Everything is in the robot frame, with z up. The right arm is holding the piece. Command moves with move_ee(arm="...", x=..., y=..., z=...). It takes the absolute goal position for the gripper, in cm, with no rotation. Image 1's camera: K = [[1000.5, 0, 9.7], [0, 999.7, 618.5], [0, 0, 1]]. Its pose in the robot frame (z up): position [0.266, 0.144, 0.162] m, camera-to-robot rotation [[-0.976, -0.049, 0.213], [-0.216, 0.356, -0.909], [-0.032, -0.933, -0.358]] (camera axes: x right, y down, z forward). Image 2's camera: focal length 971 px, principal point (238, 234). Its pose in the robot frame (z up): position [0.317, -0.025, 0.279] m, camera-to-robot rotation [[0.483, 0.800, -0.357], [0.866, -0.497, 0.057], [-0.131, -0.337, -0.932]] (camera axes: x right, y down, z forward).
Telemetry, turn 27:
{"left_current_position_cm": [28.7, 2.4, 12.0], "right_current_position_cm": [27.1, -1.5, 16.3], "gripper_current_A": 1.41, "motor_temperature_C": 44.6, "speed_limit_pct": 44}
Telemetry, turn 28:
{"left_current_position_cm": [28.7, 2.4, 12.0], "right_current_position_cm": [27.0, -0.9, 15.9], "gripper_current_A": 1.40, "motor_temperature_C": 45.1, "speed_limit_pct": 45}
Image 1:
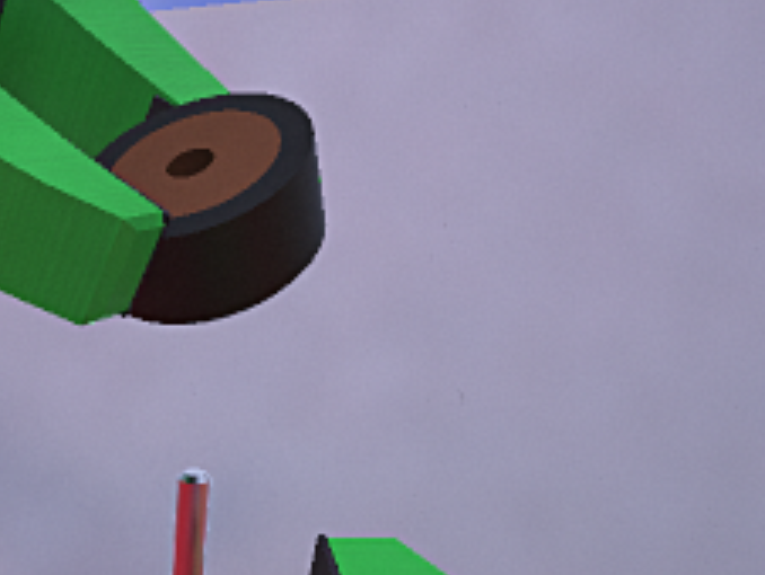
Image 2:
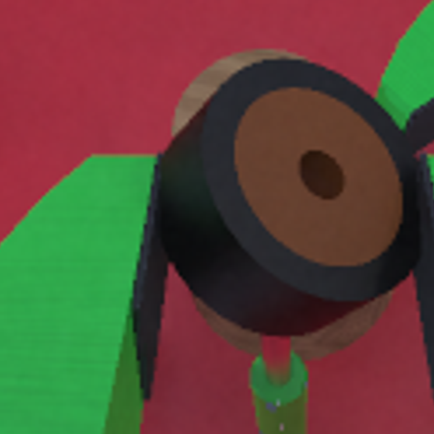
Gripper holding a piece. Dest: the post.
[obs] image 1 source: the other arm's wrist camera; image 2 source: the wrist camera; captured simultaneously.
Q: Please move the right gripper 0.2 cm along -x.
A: move_ee(arm="right", x=26.8, y=-0.9, z=15.9)

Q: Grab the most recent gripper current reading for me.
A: 1.40 A
